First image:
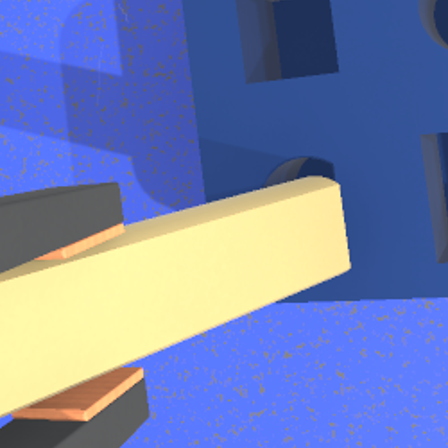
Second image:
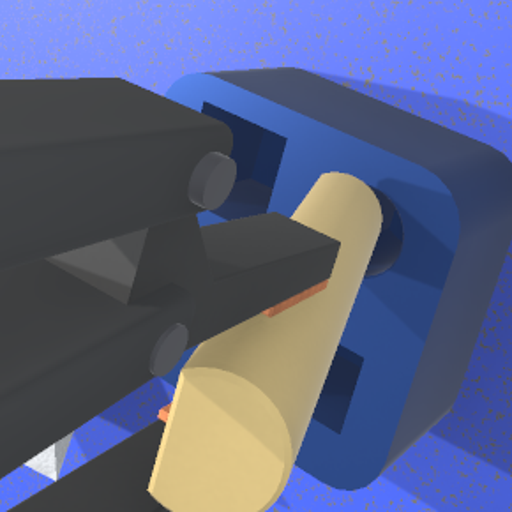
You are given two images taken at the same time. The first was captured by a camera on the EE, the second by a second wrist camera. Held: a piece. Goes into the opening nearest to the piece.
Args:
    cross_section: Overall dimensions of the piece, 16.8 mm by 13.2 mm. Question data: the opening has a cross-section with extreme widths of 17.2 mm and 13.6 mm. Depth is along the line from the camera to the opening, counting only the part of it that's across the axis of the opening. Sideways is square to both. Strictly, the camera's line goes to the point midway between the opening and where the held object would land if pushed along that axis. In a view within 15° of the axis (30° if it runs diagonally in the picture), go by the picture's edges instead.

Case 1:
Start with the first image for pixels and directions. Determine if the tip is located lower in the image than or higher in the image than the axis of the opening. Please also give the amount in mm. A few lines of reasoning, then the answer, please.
Tip at (322,225), opening at (307,207)
Gap along the axis ≈ 4.9 mm
Pushed straight in, it lands at (328,221)
Its miss has a component of 12.5 px toward the bottom of the picture
Scale that way ≈ 5.78 px/mm
Offset = 12.5 / 5.78 = 2.2 mm
Final answer: Lower, 2.2 mm
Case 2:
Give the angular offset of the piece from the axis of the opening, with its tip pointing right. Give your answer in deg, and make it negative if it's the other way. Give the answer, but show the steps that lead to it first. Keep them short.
Tip at (322,225)
50 mm back along its center line: (112,297)
If it were straight, that would be at (234,287)
The difference has a component of 132.1 px left
At about 7.56 px/mm, that's 132.1 / 7.56 = 17.5 mm
Its rear end leans asin(17.5 / 50) = 20° that way, so its tip points right
Final answer: 20
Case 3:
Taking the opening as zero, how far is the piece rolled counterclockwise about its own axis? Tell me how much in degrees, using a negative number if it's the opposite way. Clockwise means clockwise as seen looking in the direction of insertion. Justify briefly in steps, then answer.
Across its tip, its midline runs from (315,179) to (328,271)
Matched to the opening, that would run from (316,179) to (328,271)
So it's rolled about 0°
Final answer: 0
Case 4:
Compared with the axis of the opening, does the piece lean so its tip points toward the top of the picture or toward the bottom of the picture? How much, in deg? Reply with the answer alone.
Up, 4 degrees
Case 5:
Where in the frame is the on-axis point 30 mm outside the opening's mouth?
(261,234)
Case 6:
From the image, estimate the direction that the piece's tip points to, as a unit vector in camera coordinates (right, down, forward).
[0.67, -0.05, 0.74]
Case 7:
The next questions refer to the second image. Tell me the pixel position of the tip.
(336,215)
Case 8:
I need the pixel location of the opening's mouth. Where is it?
(360,230)
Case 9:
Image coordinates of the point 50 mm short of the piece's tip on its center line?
(277,322)
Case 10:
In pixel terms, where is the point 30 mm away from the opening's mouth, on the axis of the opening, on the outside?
(272,265)
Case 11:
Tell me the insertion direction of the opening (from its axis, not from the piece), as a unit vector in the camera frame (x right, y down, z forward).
[0.50, -0.05, 0.87]
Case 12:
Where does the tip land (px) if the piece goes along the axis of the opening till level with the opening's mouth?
(349,211)
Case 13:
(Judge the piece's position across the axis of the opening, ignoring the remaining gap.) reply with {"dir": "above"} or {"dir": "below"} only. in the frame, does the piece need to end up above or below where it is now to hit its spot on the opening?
{"dir": "below"}
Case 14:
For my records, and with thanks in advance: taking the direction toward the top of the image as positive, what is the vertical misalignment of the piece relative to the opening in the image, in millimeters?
+4.1 mm
